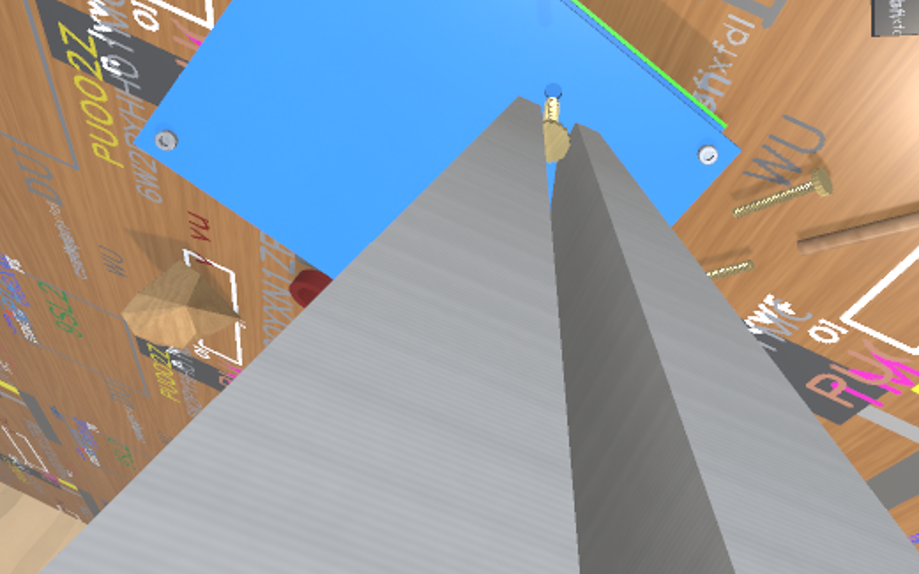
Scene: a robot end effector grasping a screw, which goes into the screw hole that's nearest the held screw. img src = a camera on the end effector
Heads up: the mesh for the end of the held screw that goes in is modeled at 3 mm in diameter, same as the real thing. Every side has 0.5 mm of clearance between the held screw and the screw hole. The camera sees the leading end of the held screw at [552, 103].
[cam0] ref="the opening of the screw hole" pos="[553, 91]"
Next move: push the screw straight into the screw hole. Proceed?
Yes. It's lined up and straight, so slide it straight in.
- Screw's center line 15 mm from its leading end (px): [550, 123]
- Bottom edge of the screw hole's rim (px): [553, 100]
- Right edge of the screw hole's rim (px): [562, 91]
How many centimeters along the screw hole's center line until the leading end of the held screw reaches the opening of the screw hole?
Unclear from nearly end-on: probably 0.8 to 2.4 cm. A look from the side would settle it.
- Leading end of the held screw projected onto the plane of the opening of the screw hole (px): [552, 92]
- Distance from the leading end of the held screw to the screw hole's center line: 0.0 cm
